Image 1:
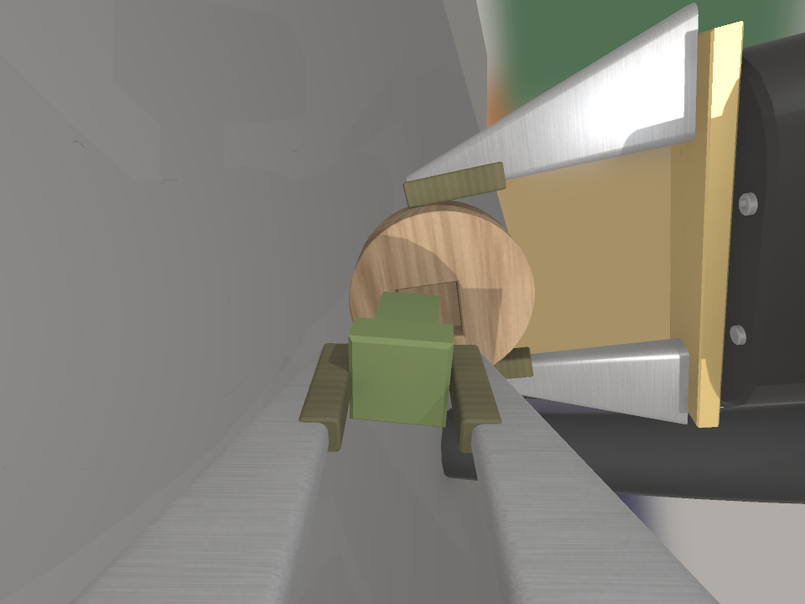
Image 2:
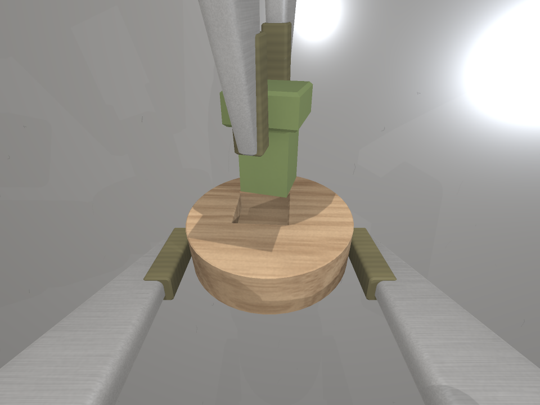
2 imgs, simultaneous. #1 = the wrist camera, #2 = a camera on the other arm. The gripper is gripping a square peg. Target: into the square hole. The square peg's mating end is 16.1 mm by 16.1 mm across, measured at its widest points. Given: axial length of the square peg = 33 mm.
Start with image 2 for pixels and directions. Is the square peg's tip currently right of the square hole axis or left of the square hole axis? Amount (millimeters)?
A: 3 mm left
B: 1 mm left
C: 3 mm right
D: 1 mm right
C

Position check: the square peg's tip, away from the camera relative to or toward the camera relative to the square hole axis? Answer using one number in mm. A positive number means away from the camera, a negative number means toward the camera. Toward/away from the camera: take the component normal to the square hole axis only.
6

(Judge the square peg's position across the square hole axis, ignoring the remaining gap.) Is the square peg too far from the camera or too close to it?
Too far from the camera, by 6 mm.

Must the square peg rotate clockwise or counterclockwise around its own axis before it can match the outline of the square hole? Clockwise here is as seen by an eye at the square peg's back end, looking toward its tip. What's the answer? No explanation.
counterclockwise

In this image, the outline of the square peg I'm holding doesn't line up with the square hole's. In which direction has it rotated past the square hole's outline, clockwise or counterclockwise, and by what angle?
Clockwise, 11.5°.

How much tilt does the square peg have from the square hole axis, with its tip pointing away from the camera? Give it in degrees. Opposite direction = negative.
-3.9

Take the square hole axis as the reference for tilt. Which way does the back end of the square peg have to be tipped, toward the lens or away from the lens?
Toward the lens
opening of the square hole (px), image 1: (430, 314)
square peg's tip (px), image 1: (409, 318)
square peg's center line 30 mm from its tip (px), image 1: (399, 377)
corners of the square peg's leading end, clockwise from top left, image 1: (383, 291), (439, 295), (435, 344), (382, 340)
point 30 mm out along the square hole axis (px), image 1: (435, 368)
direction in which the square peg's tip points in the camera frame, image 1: [0.09, -0.41, 0.91]
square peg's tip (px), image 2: (269, 183)
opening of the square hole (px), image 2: (262, 206)
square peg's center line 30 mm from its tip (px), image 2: (269, 95)
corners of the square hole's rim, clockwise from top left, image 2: (240, 192), (288, 193), (287, 224), (231, 222)
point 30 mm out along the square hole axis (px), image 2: (259, 123)
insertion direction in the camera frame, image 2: [0.01, 0.82, 0.57]
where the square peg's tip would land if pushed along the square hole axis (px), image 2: (269, 197)
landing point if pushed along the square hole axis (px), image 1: (410, 310)
